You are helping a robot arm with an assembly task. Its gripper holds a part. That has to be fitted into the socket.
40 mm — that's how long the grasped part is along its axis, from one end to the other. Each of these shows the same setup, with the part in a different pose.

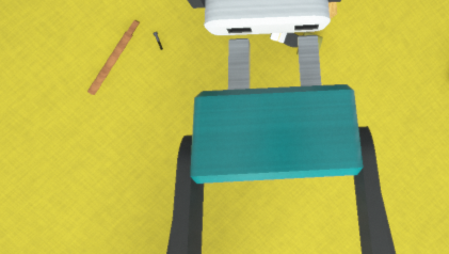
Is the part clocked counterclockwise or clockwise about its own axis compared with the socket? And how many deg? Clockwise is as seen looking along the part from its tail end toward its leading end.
0 degrees
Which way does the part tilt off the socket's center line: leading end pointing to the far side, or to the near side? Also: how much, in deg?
0 degrees
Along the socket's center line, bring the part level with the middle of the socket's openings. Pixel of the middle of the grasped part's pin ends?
x=273, y=28

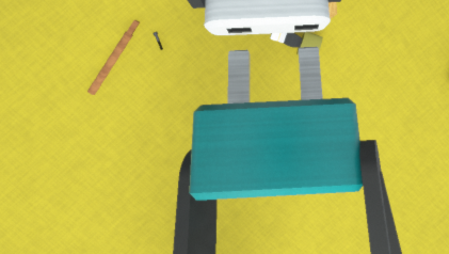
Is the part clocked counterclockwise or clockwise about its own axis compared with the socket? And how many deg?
0 degrees
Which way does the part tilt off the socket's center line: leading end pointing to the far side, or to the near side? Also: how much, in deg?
0 degrees
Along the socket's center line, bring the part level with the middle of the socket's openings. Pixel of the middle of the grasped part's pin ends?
x=273, y=28

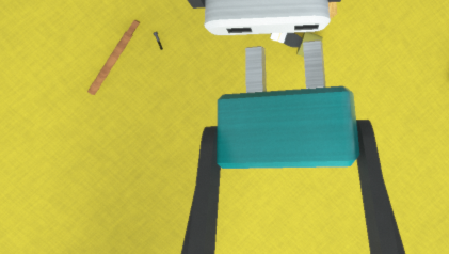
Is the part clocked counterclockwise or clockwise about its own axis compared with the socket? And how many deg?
16 degrees counterclockwise
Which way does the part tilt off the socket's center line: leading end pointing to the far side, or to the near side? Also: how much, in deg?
5 degrees to the near side
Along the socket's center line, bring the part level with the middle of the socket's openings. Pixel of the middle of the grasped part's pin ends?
x=283, y=41

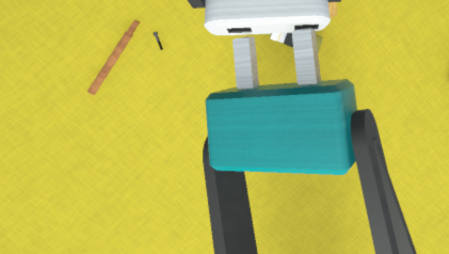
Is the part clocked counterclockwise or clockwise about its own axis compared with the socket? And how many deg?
26 degrees counterclockwise
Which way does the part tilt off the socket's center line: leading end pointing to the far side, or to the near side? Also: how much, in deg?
14 degrees to the near side
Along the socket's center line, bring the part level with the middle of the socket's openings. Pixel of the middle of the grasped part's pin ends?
x=272, y=29
